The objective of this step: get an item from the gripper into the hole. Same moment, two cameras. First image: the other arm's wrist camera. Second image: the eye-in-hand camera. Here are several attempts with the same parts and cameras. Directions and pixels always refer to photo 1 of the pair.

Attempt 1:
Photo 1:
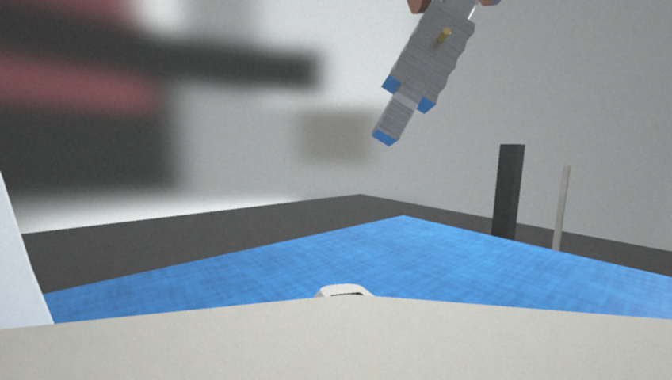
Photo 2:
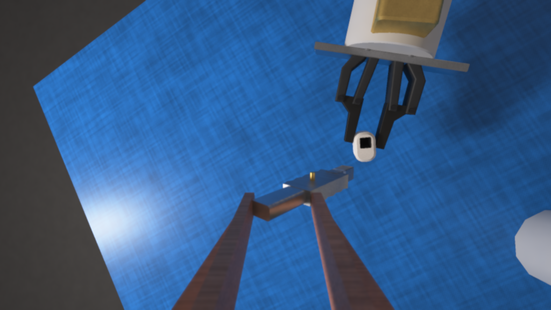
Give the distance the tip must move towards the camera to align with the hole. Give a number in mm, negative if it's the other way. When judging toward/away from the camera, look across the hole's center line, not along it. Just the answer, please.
18.7
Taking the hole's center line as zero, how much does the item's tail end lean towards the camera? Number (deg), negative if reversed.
-11
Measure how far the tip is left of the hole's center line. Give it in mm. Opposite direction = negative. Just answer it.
-12.1
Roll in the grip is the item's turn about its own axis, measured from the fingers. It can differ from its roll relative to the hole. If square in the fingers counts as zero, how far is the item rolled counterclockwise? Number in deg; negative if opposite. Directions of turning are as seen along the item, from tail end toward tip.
1
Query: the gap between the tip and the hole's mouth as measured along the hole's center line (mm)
50.4 mm

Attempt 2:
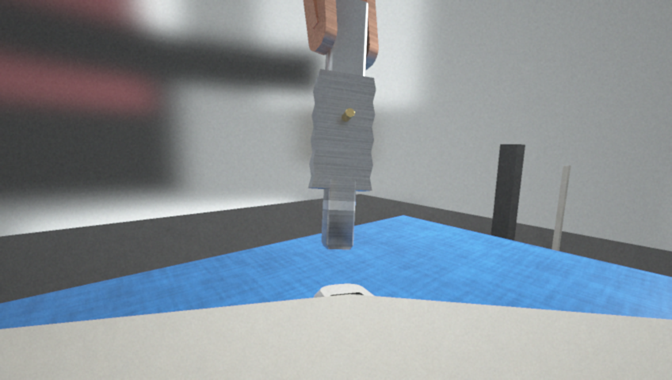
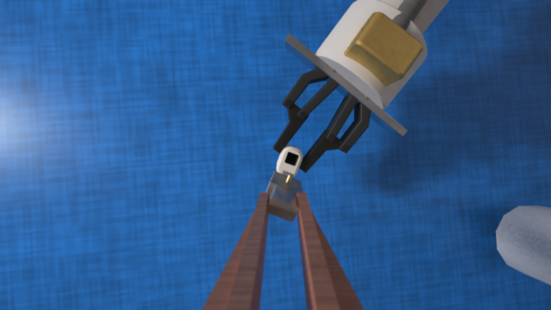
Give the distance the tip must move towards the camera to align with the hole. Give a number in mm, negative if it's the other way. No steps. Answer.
12.9
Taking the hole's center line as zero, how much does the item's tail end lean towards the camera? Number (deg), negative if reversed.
1
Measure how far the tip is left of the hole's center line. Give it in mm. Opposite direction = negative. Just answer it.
3.7
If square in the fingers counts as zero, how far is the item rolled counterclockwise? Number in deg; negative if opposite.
-21
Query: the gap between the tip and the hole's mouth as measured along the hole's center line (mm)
12.5 mm

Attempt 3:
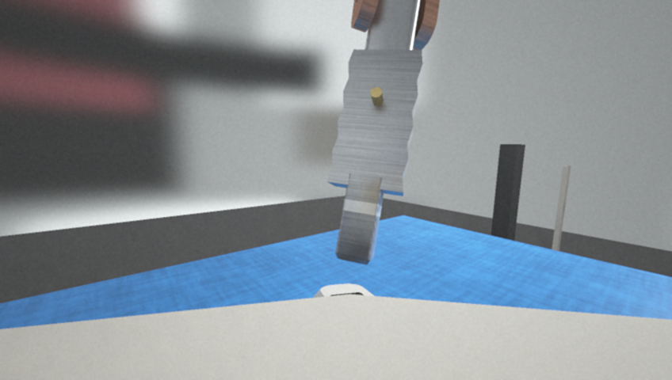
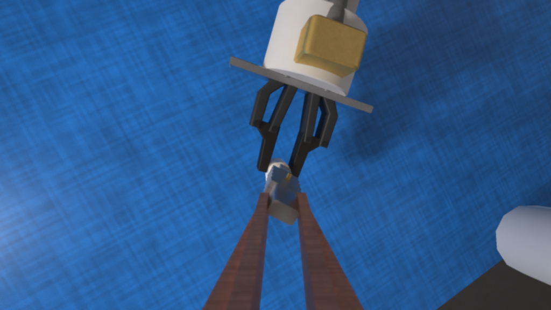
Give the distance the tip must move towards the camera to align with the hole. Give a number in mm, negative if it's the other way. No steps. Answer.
-4.9
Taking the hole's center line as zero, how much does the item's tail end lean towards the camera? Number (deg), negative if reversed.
-2
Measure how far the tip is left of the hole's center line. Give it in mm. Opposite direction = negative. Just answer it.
-1.5
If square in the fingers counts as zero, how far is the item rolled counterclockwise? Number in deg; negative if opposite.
-29
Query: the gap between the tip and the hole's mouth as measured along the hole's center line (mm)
11.5 mm

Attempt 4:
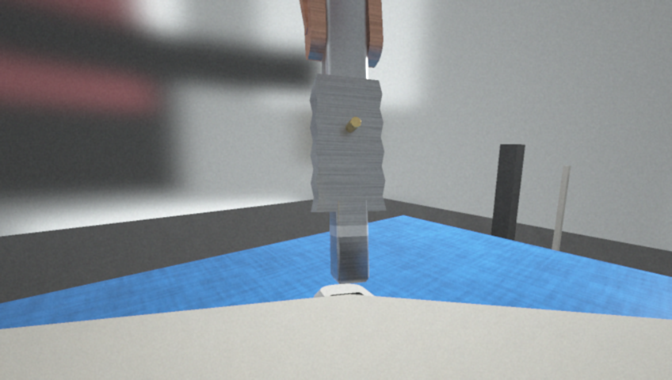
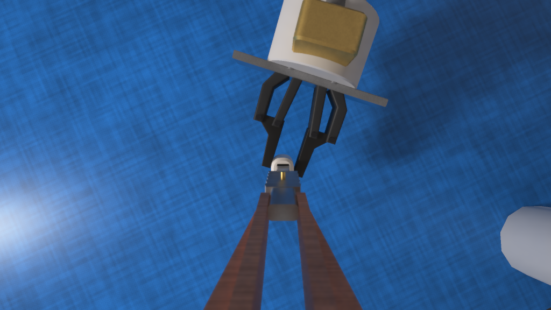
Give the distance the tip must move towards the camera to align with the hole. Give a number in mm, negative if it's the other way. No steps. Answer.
0.0
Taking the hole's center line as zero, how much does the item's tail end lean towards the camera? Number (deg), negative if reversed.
0
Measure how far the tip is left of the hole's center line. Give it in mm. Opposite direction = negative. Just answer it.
0.0
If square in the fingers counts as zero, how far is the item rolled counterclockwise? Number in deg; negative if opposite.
0
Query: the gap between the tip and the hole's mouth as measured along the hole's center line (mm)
5.1 mm

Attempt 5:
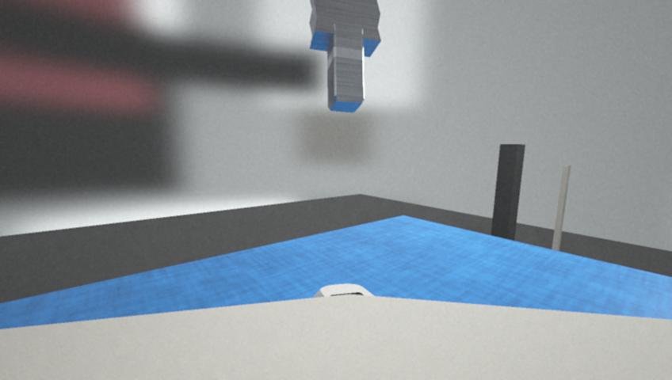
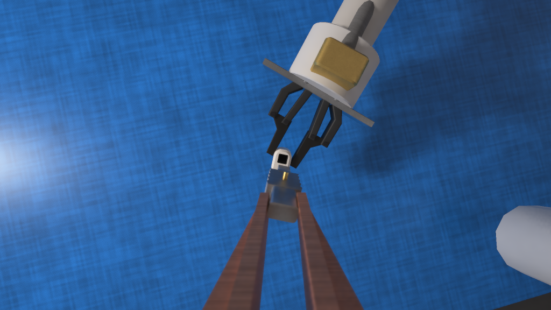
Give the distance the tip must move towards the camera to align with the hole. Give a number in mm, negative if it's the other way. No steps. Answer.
0.0
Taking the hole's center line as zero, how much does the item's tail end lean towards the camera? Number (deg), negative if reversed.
0
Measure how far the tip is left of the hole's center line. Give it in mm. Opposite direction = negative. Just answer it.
0.0
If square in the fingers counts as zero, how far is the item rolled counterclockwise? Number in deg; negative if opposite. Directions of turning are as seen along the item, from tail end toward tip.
-12
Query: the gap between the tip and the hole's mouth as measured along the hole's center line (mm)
55.5 mm
